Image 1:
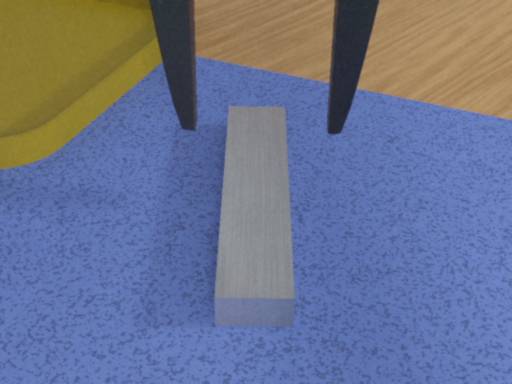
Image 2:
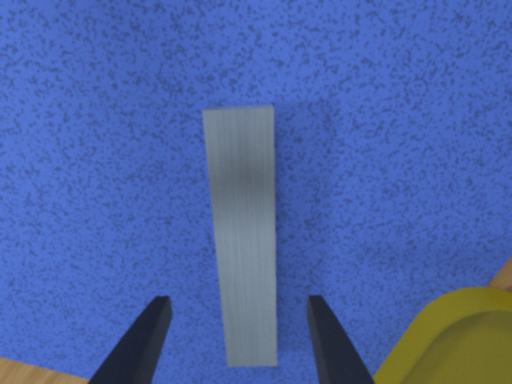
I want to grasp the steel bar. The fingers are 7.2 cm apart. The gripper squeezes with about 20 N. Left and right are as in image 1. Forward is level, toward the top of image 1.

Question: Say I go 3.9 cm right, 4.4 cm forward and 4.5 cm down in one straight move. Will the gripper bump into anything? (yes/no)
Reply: yes
